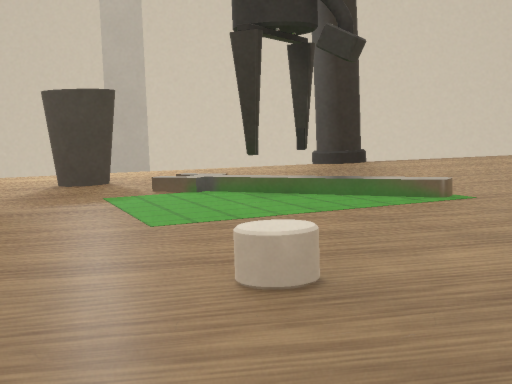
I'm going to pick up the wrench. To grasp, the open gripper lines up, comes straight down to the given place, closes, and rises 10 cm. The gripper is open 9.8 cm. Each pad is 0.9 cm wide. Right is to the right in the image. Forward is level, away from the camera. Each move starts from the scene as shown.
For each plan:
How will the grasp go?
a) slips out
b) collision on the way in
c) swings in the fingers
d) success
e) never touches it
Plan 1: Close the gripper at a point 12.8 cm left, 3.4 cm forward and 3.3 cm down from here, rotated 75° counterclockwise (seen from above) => e
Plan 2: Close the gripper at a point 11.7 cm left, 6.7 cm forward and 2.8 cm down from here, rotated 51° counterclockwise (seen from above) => a
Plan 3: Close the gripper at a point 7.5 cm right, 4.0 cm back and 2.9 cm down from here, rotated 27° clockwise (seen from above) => c
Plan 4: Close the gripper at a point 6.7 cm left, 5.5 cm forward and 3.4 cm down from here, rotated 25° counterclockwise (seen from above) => c
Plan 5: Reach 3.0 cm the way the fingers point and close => d
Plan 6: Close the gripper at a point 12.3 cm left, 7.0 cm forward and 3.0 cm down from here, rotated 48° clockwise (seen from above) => b
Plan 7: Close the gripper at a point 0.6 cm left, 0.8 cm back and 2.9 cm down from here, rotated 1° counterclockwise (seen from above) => d
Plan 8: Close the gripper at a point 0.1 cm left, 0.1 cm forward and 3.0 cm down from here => d
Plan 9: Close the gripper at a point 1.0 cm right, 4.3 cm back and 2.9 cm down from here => c
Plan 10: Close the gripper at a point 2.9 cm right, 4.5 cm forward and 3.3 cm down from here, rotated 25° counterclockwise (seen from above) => b
